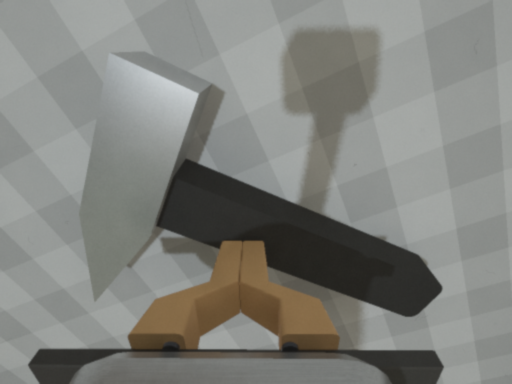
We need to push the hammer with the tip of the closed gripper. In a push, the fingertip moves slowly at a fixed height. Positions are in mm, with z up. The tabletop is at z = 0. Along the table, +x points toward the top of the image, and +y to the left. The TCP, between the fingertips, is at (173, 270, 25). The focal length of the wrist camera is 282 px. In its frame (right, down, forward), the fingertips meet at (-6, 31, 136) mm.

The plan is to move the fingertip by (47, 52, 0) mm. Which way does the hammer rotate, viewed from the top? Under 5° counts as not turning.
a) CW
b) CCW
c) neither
c
